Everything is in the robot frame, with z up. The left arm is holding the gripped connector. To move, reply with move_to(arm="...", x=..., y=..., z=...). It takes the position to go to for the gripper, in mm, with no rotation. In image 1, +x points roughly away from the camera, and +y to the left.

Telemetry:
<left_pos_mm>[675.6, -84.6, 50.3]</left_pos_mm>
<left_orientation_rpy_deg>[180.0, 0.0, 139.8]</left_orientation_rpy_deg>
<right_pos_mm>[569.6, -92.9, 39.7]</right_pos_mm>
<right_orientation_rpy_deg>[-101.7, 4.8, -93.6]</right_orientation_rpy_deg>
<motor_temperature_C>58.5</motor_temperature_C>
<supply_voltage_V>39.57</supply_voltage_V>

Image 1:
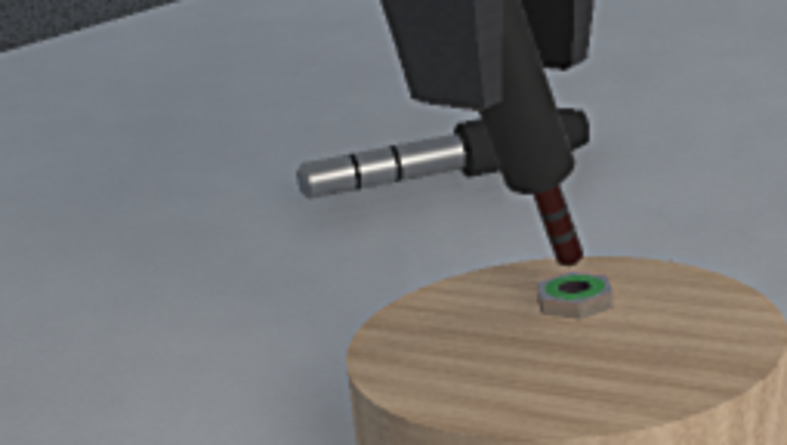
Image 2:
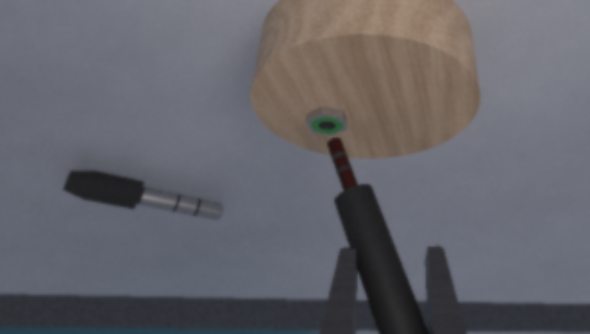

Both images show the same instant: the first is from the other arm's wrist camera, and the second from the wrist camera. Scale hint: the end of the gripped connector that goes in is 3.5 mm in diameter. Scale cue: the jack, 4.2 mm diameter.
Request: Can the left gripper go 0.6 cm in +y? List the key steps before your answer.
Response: Now at [675.6, -84.6, 50.3]
Move by [0.0, 6.0, 0.0]
x: 675.6 + 0.0 = 675.6
y: -84.6 + 6.0 = -78.6
z: 50.3 + 0.0 = 50.3
So: move_to(arm="left", x=675.6, y=-78.6, z=50.3)

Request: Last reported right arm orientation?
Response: [-101.7, 4.8, -93.6]
